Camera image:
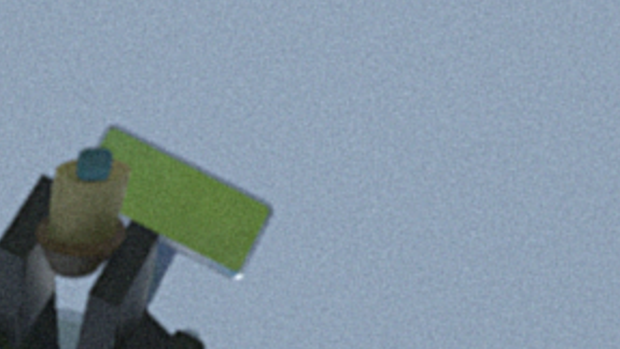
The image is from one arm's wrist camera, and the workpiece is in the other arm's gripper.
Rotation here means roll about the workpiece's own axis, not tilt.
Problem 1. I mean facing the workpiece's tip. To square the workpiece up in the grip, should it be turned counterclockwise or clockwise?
clockwise
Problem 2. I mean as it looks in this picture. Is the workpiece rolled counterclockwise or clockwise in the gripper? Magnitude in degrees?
counterclockwise, 30.8 degrees
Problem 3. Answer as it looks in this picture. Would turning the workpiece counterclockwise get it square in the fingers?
no
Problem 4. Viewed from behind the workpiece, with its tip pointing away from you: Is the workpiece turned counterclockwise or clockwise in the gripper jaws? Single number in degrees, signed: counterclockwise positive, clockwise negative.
-30.8
